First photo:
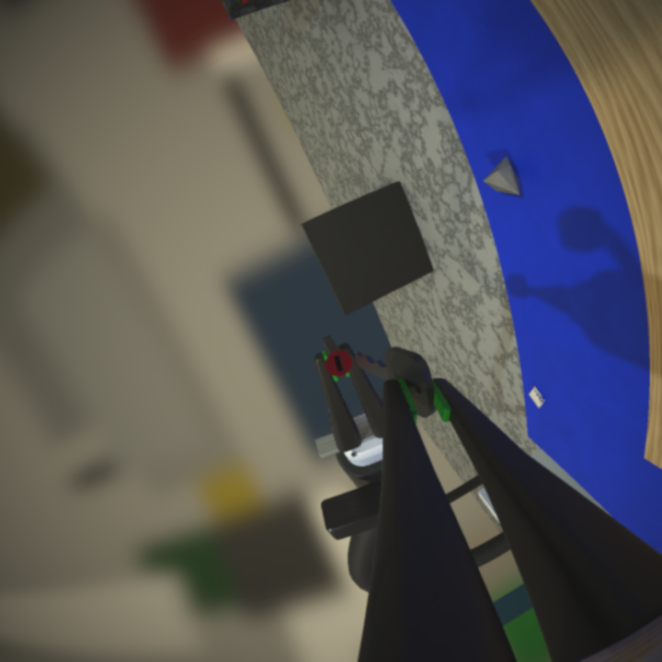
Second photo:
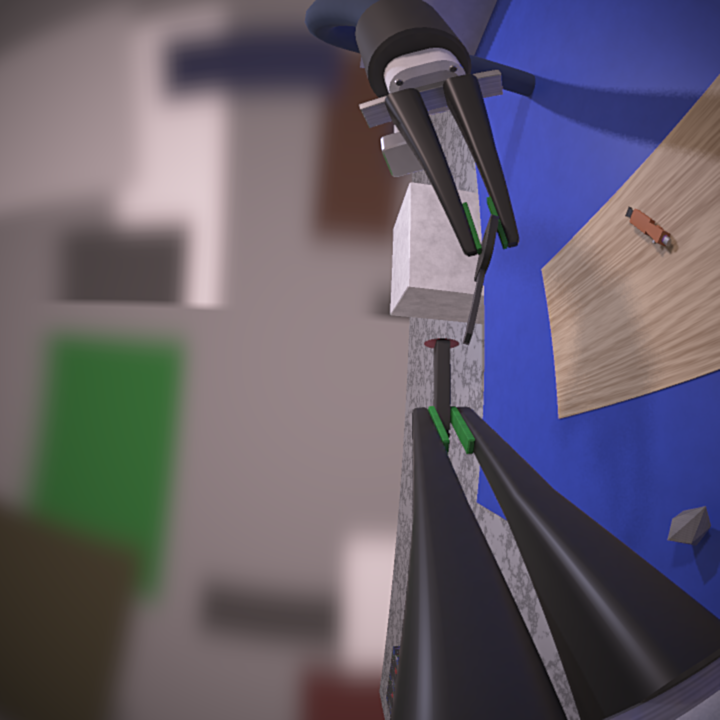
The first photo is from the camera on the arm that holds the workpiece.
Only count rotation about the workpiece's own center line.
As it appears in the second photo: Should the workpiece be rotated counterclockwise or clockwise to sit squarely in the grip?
Counterclockwise

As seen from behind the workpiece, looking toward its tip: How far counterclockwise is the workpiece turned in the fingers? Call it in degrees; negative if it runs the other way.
15.9

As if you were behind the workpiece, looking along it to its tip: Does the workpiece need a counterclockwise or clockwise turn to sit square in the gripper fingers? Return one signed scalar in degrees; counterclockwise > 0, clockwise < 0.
-15.9

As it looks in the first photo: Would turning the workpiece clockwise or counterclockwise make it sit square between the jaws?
Clockwise

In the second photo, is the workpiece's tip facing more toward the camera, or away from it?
Toward
